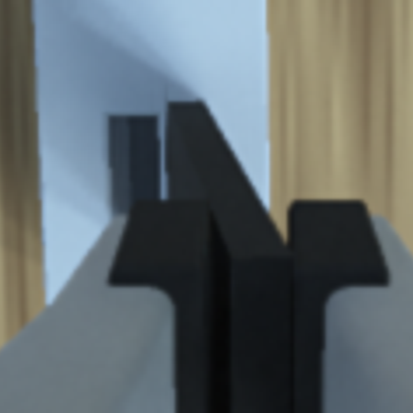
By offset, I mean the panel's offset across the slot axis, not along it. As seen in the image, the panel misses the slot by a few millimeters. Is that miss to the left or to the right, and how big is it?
To the right, 6 mm

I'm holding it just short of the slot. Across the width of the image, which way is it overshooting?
To the right.

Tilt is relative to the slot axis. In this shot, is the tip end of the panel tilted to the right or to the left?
It's tilted to the left.

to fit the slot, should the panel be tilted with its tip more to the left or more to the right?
right

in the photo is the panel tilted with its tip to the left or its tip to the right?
left

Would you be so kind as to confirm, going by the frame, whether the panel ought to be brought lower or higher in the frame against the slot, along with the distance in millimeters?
Lower, 3 mm
